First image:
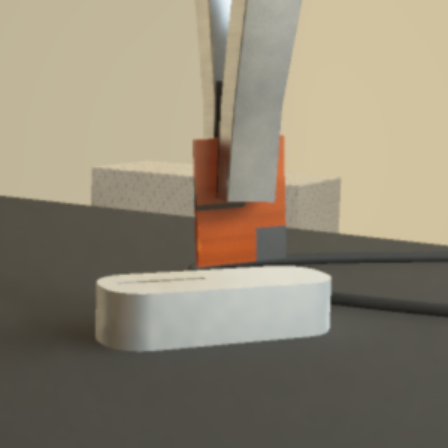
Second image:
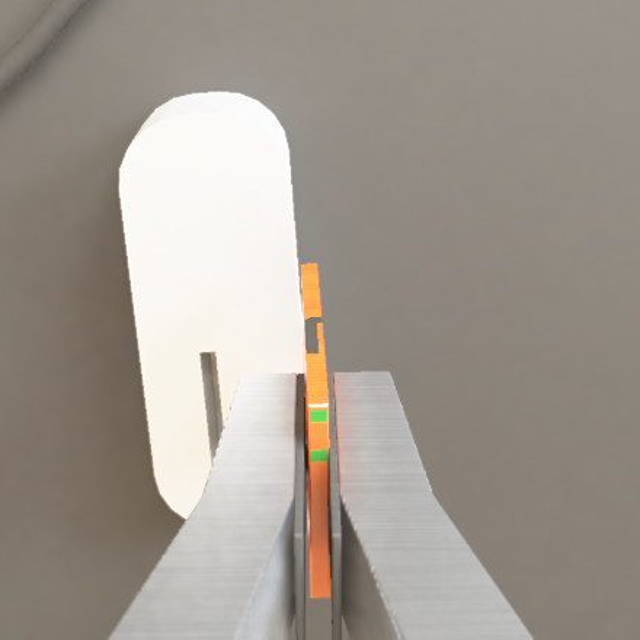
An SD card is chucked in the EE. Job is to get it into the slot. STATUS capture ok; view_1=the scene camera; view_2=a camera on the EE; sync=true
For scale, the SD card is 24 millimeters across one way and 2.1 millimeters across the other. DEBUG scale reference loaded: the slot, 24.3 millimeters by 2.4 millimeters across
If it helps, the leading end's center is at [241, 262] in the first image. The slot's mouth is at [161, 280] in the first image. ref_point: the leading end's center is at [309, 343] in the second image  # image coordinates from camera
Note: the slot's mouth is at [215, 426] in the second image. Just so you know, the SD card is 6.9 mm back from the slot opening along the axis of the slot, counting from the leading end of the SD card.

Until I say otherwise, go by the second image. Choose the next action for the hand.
Tilt the SD card's tail end 4° toward the camera, pivoting on its leading end. Roll it 3° counterclockwise, as seen from its tail end. Shift the SD card 12.9 mm left and 17.5 mm away from the camera. Then push it straight in.
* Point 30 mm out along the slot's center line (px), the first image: [165, 166]
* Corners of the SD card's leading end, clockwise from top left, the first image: [195, 266], [282, 256], [286, 258], [198, 267]
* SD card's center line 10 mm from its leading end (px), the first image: [240, 223]
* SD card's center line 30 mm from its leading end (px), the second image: [318, 492]
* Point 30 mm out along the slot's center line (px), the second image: [196, 570]
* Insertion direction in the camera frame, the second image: [-0.02, -0.23, 0.97]
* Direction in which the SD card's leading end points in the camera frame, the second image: [-0.03, -0.29, 0.96]
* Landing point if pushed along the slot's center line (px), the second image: [308, 320]
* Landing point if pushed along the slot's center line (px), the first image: [240, 288]
